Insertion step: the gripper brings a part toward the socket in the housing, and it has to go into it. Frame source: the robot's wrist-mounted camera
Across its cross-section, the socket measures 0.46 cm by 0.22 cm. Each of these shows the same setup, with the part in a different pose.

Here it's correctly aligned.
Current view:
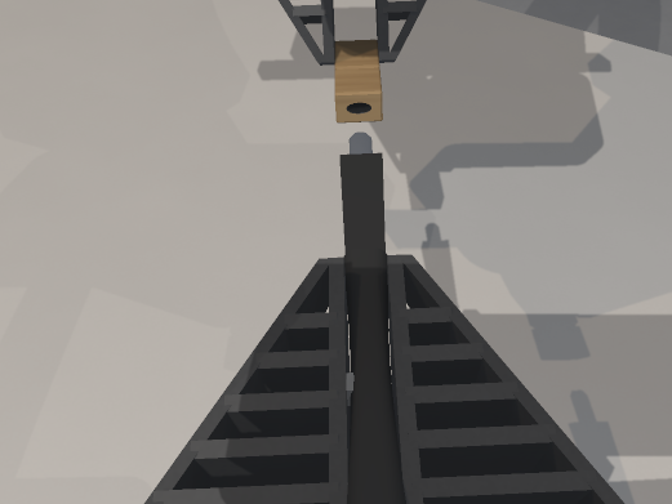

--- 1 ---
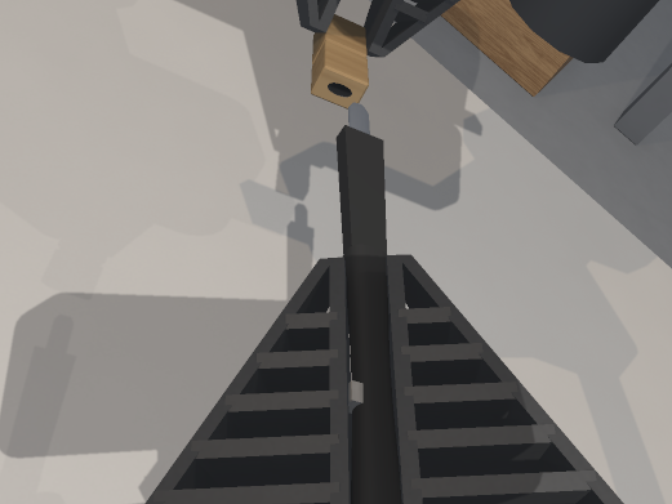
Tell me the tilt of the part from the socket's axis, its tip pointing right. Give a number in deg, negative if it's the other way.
0
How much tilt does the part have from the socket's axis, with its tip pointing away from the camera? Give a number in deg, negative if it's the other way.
-7
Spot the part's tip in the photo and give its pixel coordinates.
(358, 105)
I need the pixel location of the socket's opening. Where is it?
(339, 90)

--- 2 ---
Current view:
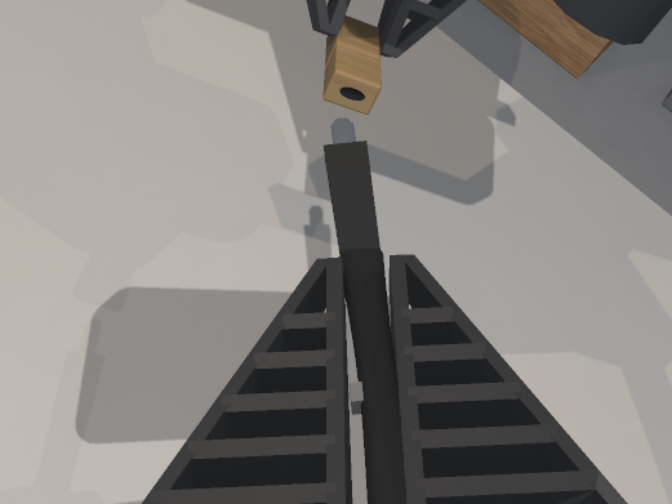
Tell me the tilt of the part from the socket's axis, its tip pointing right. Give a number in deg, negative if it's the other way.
-5
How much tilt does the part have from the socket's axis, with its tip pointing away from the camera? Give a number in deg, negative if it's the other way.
-2
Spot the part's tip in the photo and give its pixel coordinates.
(341, 120)
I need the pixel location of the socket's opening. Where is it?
(352, 94)

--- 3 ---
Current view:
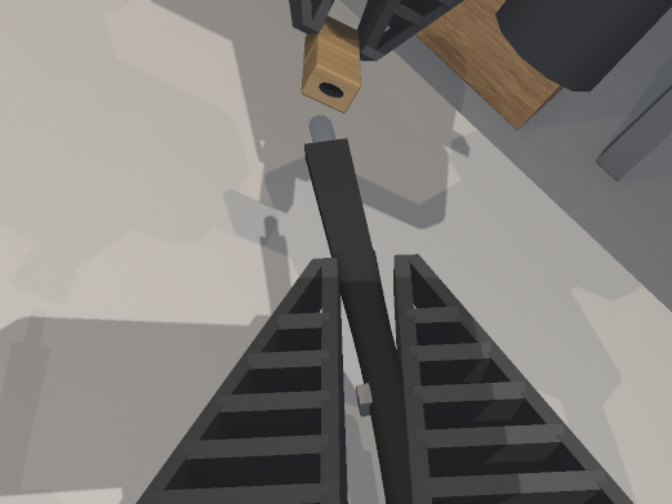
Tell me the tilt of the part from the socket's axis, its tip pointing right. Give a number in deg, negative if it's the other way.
-9
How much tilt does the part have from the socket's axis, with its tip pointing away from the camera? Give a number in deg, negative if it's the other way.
-5
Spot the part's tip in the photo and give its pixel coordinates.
(318, 117)
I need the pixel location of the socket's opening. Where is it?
(331, 90)

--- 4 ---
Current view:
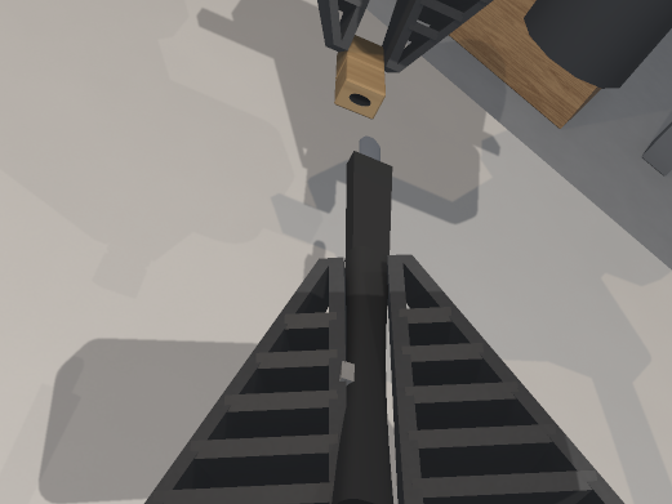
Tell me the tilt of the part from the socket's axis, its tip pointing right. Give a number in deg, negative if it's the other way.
+1
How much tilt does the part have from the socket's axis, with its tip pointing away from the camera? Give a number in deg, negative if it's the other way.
+1
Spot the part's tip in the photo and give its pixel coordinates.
(369, 139)
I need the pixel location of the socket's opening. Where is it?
(360, 100)

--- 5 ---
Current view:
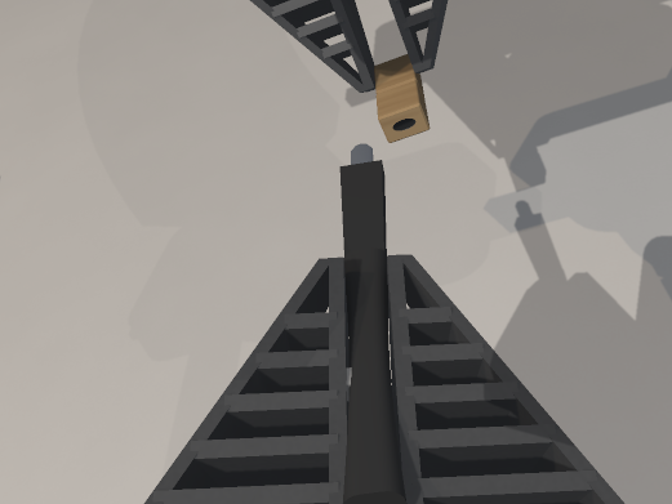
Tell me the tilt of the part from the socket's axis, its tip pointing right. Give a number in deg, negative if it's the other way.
0
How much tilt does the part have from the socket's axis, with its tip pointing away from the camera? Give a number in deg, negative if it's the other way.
+3
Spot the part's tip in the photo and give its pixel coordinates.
(361, 146)
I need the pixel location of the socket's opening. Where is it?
(404, 124)

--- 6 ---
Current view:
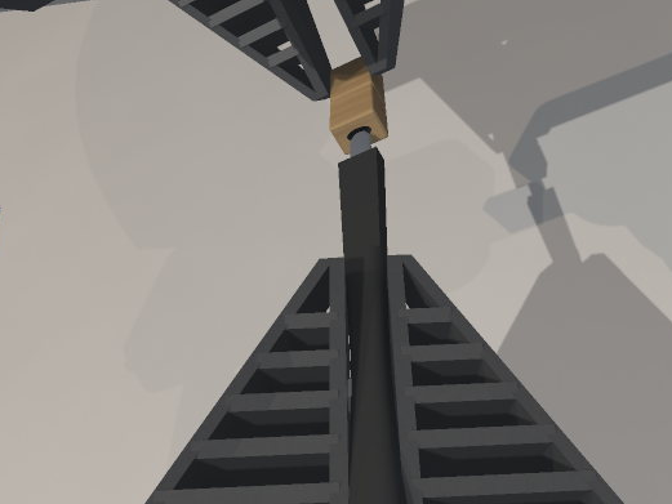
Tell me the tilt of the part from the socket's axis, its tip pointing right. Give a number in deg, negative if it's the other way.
0
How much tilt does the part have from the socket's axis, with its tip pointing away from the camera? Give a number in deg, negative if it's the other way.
0
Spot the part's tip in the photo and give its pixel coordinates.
(359, 134)
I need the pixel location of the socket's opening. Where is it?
(359, 133)

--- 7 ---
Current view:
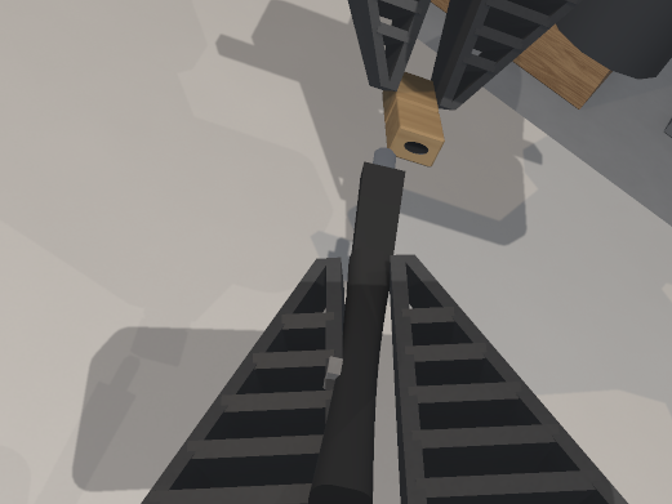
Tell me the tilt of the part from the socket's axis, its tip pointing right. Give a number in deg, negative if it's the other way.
+6
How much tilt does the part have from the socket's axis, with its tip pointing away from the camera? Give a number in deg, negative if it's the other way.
+5
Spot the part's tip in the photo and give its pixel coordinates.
(385, 150)
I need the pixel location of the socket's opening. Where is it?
(416, 148)
